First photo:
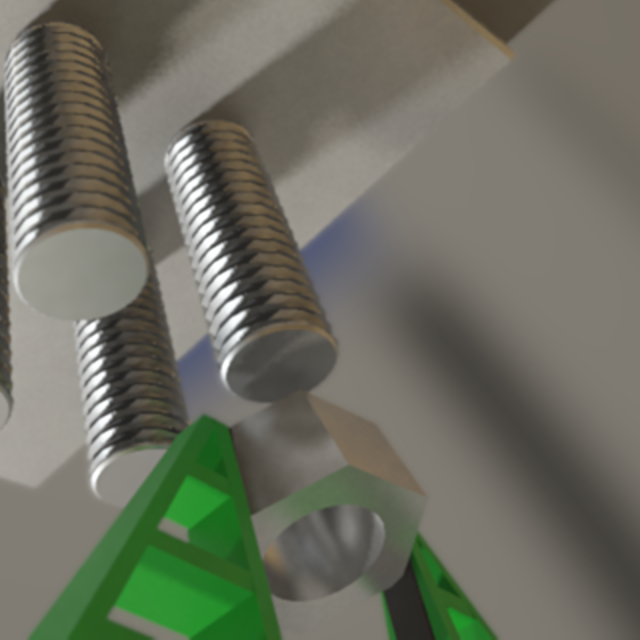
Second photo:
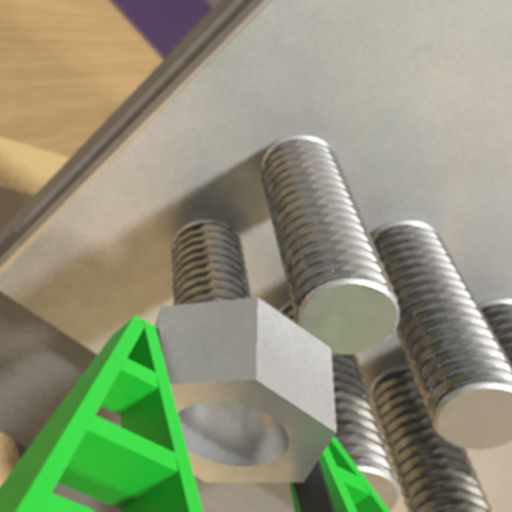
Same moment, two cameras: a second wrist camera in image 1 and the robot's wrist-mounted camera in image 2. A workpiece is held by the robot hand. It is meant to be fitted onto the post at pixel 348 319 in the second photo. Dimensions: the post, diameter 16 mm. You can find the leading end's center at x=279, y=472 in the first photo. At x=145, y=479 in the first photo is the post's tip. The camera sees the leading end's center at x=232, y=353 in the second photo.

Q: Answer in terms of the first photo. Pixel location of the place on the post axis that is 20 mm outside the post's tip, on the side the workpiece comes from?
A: x=169, y=623
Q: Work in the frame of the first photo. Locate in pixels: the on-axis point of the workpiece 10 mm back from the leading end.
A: x=311, y=531
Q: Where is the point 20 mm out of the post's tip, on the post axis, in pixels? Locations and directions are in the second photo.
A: x=384, y=426
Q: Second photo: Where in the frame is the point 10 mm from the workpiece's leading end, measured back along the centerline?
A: x=230, y=412
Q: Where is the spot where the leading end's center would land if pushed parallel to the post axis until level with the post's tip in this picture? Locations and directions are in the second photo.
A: x=230, y=334
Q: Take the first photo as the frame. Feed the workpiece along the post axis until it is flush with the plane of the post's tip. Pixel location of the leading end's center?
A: x=272, y=447
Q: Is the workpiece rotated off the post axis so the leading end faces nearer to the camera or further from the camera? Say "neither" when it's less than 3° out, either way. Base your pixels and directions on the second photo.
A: nearer
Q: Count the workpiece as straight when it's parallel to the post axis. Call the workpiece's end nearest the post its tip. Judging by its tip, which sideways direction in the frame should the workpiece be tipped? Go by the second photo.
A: Left
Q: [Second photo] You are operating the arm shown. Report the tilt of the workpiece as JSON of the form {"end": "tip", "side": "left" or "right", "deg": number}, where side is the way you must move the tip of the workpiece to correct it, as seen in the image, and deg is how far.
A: {"end": "tip", "side": "left", "deg": 10}
